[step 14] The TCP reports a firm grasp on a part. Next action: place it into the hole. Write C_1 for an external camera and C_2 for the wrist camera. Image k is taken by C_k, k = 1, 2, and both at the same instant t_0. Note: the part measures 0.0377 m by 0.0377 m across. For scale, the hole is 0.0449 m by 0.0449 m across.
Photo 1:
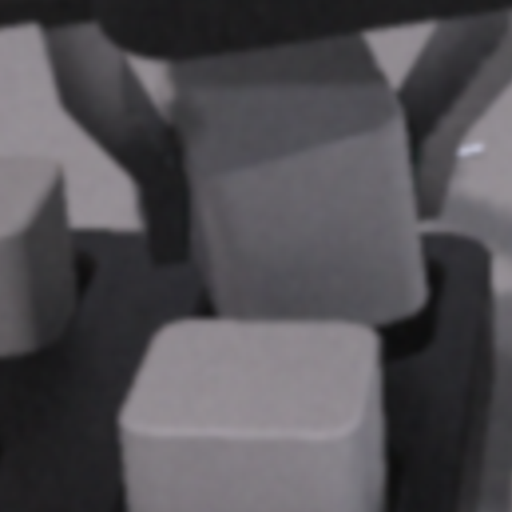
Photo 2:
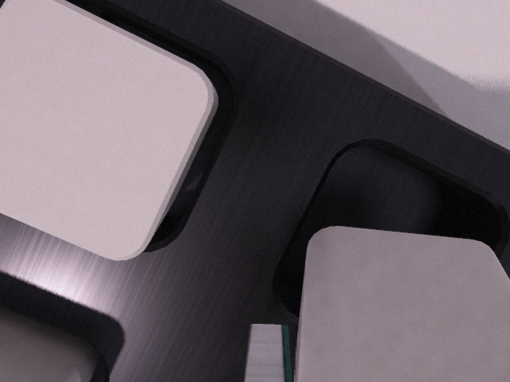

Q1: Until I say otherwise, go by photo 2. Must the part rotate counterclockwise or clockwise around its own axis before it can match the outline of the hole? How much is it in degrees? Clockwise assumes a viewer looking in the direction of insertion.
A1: clockwise, 23°
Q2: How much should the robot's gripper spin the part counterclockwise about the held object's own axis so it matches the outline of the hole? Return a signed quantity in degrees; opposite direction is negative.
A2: -23
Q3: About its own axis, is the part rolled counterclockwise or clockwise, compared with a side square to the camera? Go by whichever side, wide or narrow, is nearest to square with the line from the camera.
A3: clockwise
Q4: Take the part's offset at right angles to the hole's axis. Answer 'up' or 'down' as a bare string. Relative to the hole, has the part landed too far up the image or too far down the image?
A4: down
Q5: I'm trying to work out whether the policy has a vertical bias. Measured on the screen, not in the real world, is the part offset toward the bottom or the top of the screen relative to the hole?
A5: Bottom
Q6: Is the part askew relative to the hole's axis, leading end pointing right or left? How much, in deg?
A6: right, 10°
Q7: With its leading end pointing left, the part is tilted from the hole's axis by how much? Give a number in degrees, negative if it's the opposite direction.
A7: -10
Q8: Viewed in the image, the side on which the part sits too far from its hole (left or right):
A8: Left
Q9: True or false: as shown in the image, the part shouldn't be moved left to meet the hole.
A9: True
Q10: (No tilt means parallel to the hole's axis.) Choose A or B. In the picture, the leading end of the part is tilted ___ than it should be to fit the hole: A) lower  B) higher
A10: B
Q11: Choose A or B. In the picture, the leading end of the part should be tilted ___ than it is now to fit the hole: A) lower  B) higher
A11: A
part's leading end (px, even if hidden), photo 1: [308, 274]
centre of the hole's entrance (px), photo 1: [317, 303]
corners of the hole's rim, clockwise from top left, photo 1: [223, 252], [443, 254], [423, 360], [182, 355]
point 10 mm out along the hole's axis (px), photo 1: [315, 256]
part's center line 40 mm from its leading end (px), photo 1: [278, 110]
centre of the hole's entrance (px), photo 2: [392, 259]
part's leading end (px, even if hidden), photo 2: [388, 305]
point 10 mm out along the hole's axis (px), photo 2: [407, 273]
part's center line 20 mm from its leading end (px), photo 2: [401, 376]
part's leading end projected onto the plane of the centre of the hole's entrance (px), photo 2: [375, 288]
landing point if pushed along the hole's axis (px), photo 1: [311, 322]
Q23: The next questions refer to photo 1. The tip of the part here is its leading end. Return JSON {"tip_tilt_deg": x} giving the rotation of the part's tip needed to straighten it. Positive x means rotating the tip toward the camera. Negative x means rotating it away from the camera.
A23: {"tip_tilt_deg": 19}
